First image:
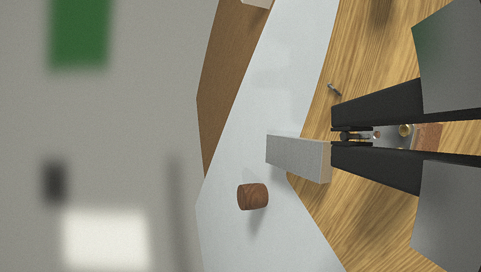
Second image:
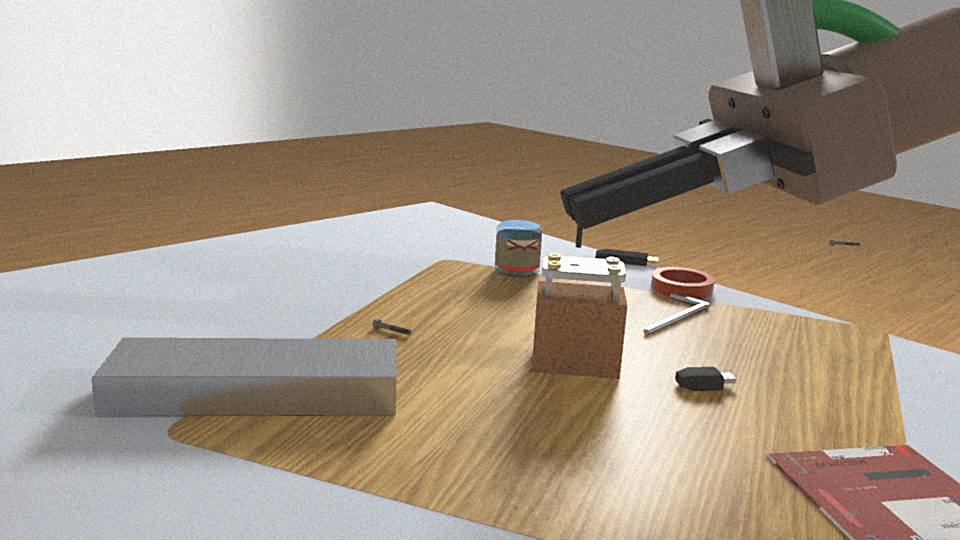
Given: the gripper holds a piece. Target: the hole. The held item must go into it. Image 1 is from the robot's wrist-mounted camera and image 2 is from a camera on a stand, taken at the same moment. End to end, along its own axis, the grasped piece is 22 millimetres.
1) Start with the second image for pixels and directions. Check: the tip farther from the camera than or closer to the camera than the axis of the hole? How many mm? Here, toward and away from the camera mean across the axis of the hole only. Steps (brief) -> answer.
The second image: tip at (578, 247), hole at (574, 264)
The first image: tip at (369, 136), hole at (376, 134)
Let g be the gap along the axis, d the offset away from the second image's camera, and s the offset to the right in the second image
s ≈ 1.0 mm
In the second image it looks 8.3 mm out along the axis: 0.96 g + 0.29 d = 8.3
In the first image it looks 1.1 mm across the axis (down is positive): -0.96 d + 0.28 s = 1.1
Solving: g = 8.9 mm, d = -0.9 mm
So: closer, 0.9 mm
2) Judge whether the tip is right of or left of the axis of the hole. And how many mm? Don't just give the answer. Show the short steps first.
Tip at (578, 247), hole at (574, 264)
Gap along the axis ≈ 8.9 mm
Pushed straight in, it lands at (576, 265)
Its miss has a component of 2.2 px right
Scale that way ≈ 2.17 px/mm
Offset = 2.2 / 2.17 = 1.0 mm
So: right, 1.0 mm
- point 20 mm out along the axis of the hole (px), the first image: (355, 134)
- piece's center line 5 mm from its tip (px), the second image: (579, 236)
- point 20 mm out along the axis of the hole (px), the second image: (578, 223)
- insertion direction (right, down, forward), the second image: [-0.05, 0.95, 0.30]
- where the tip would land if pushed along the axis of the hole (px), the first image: (377, 136)
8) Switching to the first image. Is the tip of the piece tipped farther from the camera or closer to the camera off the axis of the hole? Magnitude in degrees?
0°
